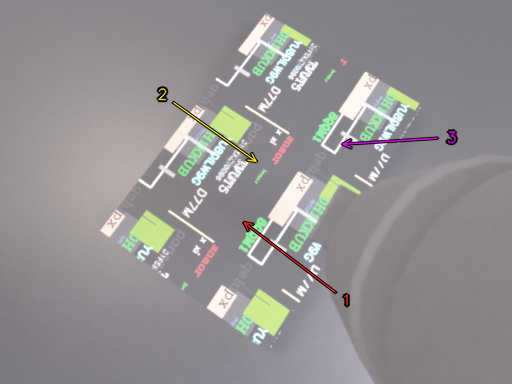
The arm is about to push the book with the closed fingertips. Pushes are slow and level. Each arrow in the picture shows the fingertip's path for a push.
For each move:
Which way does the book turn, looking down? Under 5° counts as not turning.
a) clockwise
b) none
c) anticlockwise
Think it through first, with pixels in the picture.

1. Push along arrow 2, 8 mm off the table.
Center of mass: (266, 169)
Path: (173, 102) to (255, 161)
Looking along the push, its line passes 1 mm left of the center of mass.
That leaves almost no lever to turn it.
Answer: b
